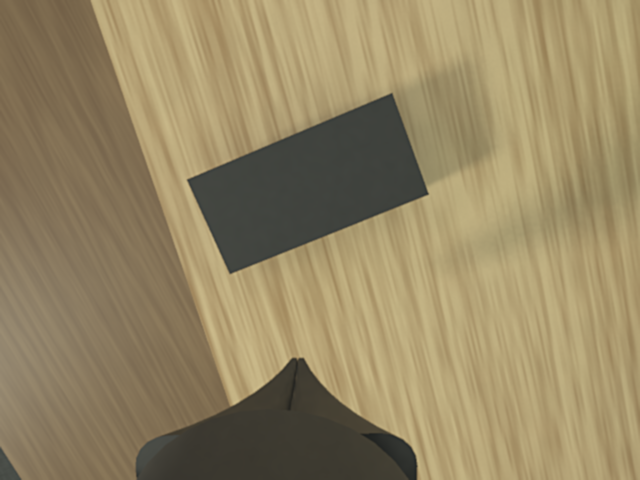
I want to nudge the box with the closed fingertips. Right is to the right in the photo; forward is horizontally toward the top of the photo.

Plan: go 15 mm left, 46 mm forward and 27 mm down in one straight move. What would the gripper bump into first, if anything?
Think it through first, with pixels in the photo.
Path of the gripper's tip: [298, 365] to [264, 228]
Height above the table: 43 mm to 17 mm
After 43 mm, a finger hits the box at [270, 249].
Answer: The box
